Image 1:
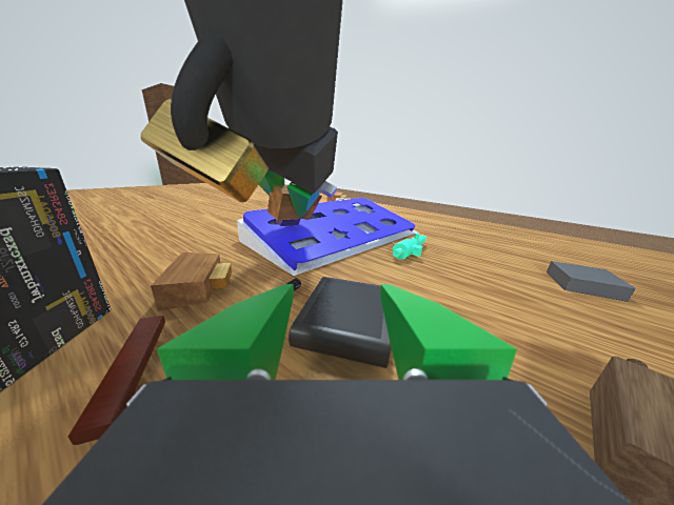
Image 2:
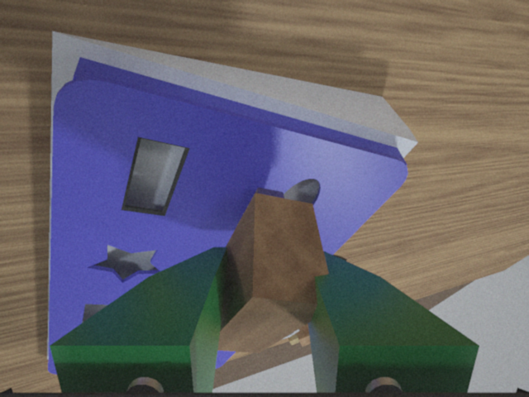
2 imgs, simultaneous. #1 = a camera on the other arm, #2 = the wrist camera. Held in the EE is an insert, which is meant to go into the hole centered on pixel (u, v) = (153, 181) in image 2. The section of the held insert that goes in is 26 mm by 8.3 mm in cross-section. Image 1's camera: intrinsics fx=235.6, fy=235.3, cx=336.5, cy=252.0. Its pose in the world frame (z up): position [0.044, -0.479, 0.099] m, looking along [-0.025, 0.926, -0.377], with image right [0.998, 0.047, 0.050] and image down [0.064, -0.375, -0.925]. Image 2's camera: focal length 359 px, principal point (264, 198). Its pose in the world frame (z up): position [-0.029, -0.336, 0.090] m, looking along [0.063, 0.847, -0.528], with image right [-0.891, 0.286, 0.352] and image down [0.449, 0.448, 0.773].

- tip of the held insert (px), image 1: (287, 223)
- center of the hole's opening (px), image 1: (305, 242)
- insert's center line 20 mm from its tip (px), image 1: (292, 207)
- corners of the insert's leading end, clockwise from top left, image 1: (276, 222), (293, 221), (298, 224), (280, 226)
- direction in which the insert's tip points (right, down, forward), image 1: [-0.38, 0.81, 0.45]
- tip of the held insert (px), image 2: (258, 209)
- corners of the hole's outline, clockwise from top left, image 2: (141, 140), (185, 149), (162, 214), (124, 208)
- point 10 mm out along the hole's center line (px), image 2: (151, 207)
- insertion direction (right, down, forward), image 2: [-0.15, -0.76, 0.64]
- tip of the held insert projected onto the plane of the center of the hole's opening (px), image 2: (256, 200)
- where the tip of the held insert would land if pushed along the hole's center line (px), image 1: (287, 226)

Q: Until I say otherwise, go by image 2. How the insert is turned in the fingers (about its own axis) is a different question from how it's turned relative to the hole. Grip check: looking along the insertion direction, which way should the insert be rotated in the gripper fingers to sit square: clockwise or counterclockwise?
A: Counterclockwise

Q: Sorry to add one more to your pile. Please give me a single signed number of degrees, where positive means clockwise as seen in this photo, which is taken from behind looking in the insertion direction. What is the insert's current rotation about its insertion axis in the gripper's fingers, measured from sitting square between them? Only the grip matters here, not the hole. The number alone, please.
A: 19

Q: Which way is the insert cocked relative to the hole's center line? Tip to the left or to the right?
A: right

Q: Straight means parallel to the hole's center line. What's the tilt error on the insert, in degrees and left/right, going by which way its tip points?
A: 8° right

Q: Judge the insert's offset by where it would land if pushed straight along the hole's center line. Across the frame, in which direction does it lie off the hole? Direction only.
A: right

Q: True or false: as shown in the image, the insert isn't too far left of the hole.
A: True

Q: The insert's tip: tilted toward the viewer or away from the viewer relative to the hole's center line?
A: toward

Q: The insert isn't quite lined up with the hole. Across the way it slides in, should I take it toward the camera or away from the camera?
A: toward

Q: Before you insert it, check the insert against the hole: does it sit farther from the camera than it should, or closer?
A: Farther

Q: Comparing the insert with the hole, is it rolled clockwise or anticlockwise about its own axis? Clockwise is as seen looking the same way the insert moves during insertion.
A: anticlockwise

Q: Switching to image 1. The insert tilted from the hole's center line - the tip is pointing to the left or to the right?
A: left

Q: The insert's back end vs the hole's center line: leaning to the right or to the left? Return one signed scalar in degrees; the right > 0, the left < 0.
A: 10

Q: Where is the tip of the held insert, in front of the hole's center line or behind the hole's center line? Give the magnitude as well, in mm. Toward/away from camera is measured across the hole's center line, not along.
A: behind, 27.6 mm

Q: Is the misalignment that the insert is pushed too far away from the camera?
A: Yes
